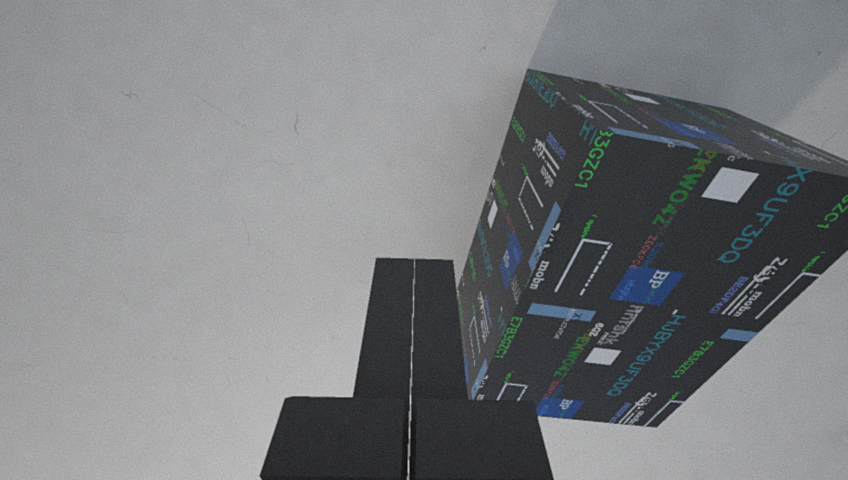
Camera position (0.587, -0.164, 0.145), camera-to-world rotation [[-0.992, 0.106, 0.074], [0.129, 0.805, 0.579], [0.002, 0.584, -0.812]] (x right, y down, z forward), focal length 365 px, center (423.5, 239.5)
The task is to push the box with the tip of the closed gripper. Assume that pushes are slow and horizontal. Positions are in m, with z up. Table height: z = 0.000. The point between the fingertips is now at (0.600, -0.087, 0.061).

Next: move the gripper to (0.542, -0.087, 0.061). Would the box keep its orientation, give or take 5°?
No

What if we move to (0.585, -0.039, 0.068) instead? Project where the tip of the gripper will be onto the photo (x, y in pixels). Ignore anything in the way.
(474, 389)

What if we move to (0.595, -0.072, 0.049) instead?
(435, 290)

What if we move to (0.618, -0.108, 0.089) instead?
(319, 310)

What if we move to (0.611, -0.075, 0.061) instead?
(387, 315)
